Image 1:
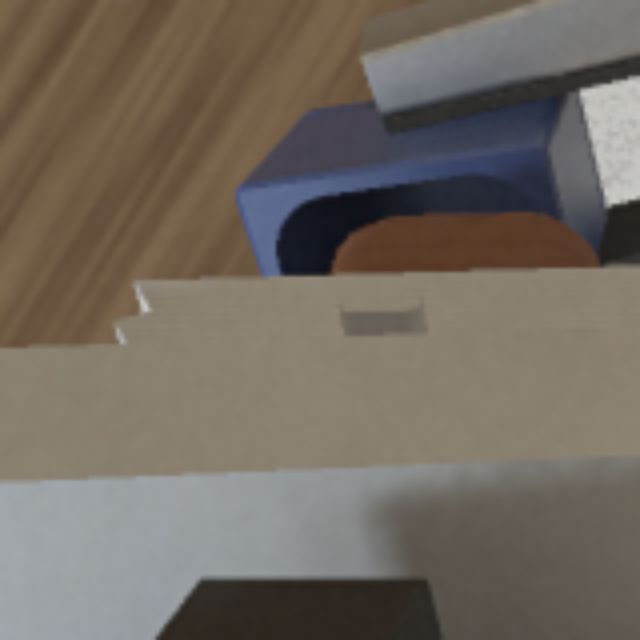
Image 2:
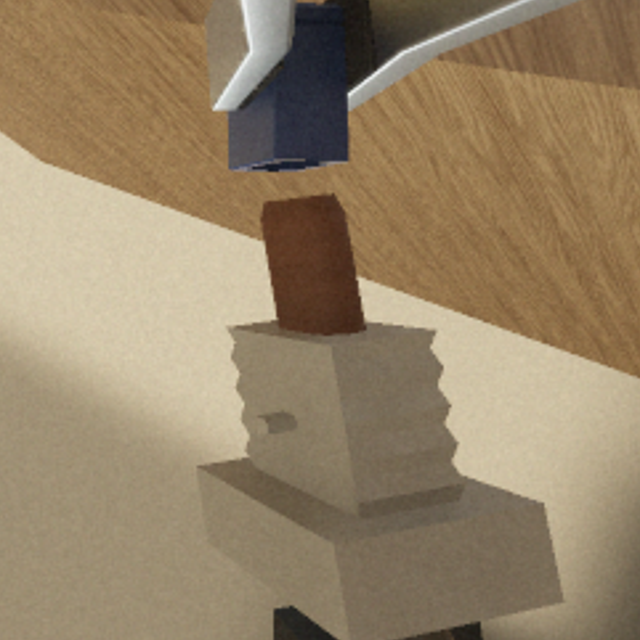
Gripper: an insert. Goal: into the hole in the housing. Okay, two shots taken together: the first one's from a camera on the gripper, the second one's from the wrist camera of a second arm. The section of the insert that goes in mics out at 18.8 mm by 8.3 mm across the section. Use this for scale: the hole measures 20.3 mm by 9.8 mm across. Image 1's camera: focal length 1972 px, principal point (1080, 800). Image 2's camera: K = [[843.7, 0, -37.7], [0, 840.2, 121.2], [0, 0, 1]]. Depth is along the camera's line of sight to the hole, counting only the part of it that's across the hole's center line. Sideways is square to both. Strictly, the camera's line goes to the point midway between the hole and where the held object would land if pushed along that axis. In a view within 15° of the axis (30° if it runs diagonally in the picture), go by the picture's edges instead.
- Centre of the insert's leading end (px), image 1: (473, 259)
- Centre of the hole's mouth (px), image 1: (413, 250)
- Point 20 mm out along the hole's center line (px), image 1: (368, 331)
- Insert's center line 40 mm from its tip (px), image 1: (415, 544)
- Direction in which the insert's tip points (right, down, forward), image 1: [-0.15, -0.63, 0.77]
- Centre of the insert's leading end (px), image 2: (297, 197)
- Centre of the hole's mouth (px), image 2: (285, 166)
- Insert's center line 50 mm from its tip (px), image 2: (349, 498)
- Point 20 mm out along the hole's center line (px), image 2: (288, 278)
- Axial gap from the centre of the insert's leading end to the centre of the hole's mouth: 5.9 mm
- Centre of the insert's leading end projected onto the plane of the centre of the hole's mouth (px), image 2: (296, 164)
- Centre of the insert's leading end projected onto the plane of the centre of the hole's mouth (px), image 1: (483, 237)
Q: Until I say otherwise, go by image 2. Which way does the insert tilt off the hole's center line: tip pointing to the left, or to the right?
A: Left
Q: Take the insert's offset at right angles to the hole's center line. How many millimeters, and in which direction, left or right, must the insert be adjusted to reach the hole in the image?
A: 1.9 mm, left
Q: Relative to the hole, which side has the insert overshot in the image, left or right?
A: Right
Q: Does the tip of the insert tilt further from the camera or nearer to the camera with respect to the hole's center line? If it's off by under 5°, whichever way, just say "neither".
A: neither
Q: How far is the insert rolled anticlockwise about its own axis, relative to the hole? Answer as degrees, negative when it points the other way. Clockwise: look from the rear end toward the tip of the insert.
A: -7
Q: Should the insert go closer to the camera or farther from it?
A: Farther
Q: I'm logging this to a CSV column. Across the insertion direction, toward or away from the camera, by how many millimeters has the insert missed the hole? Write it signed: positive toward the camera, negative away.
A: 5.0
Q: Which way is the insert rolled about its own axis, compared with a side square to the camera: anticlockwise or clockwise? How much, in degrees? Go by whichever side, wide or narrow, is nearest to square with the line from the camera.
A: Clockwise, 31°
